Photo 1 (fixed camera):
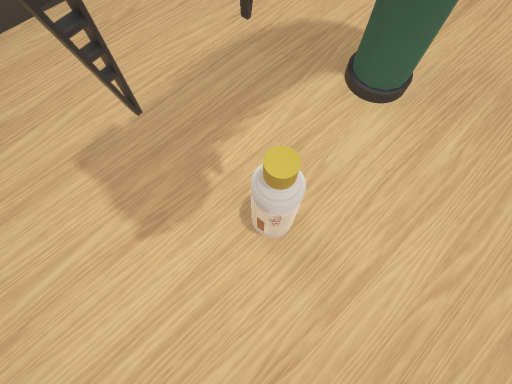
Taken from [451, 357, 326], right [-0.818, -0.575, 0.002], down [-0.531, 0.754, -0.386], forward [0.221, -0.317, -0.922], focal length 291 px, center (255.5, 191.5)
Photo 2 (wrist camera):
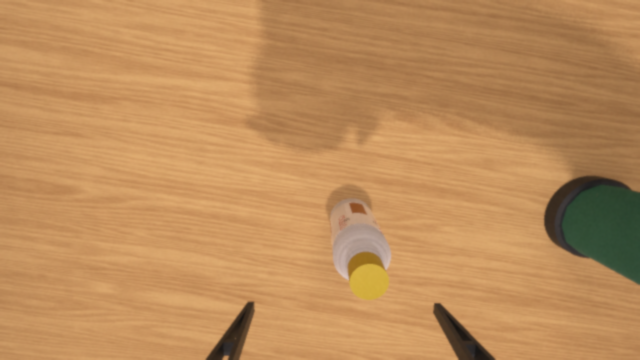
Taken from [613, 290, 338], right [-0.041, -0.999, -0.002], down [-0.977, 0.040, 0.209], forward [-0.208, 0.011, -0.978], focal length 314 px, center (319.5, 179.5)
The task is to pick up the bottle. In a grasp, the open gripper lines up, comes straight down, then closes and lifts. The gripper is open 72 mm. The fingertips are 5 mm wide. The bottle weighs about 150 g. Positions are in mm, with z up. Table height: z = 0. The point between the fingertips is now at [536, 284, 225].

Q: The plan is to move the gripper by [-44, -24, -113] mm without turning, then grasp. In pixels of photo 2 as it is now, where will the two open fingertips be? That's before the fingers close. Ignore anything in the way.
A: [319, 269] and [411, 270]

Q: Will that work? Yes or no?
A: Yes

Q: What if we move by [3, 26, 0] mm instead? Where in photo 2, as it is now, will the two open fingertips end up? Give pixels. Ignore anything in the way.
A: [188, 302] and [367, 304]

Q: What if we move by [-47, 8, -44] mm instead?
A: [263, 333] and [389, 334]

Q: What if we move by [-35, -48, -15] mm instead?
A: [368, 350] and [522, 351]

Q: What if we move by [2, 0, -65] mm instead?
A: [277, 238] and [396, 239]

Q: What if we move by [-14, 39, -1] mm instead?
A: [164, 338] and [336, 339]

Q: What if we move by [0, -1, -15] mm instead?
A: [263, 286] and [424, 287]

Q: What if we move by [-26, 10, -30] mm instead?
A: [251, 317] and [391, 318]
